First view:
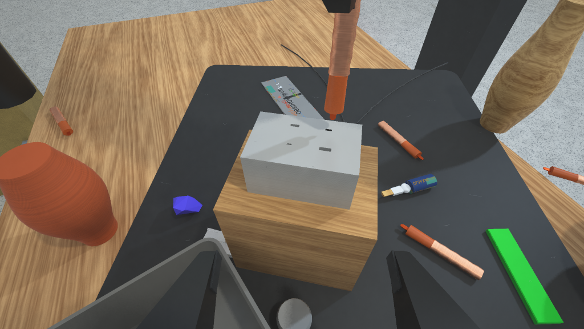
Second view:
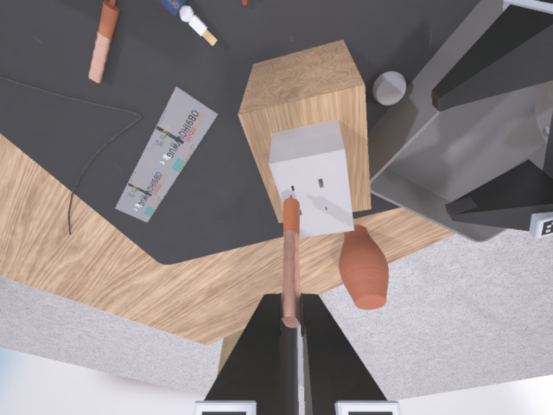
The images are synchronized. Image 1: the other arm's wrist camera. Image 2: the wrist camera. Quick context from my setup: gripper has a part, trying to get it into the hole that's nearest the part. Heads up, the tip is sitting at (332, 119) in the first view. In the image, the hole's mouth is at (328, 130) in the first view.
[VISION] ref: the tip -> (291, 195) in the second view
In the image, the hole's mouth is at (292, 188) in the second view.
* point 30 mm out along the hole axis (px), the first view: (334, 87)
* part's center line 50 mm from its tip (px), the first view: (344, 33)
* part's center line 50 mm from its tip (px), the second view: (291, 271)
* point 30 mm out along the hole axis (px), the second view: (292, 226)
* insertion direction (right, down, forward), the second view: [0.04, -0.69, 0.72]
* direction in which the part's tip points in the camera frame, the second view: [0.04, -0.69, 0.72]
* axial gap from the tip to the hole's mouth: 8 mm
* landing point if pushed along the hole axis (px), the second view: (291, 186)
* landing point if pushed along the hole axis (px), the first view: (331, 129)
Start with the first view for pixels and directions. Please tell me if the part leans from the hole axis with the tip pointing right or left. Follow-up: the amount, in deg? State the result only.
0°
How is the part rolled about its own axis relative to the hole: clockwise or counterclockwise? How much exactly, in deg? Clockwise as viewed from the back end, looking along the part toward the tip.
Can't tell exactly from this view: probably between 1° clockwise and 39° counterclockwise. A closer look or another angle would help.
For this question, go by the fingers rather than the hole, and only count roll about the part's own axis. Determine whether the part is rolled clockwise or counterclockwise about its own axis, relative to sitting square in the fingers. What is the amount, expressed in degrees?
Unclear from this view: probably between 15° clockwise and 25° counterclockwise. A closer look or another angle would help.
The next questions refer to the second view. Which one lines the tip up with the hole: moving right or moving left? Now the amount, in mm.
right, 1 mm
